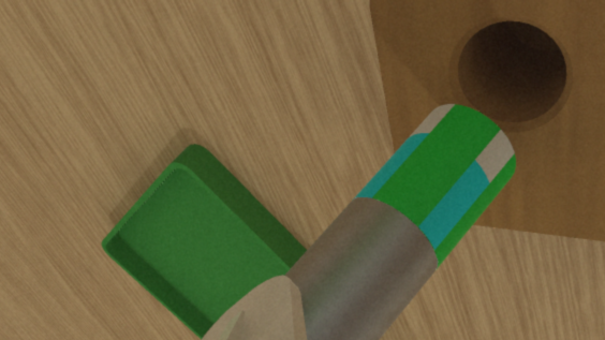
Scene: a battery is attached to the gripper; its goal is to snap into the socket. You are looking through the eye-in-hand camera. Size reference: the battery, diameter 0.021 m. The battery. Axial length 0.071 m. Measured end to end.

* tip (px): (470, 145)
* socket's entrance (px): (507, 78)
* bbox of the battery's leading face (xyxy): [427, 102, 517, 184]
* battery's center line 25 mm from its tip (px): (397, 230)
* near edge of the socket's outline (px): (535, 31)
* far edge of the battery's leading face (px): (456, 172)
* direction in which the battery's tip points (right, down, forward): [0.64, -0.73, 0.26]
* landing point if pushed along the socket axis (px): (487, 116)
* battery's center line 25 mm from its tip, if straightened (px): (425, 221)
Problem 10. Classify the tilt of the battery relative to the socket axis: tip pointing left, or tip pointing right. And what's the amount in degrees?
8° right
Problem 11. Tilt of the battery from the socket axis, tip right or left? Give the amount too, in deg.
8° right
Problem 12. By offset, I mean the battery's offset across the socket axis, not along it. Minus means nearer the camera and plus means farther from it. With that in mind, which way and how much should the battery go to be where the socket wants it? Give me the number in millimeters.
-9.8 mm
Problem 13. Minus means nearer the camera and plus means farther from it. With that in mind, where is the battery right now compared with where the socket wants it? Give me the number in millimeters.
+9.8 mm
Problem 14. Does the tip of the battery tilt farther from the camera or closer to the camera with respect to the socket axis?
closer
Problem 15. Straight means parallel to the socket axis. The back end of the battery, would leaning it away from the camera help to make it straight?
No
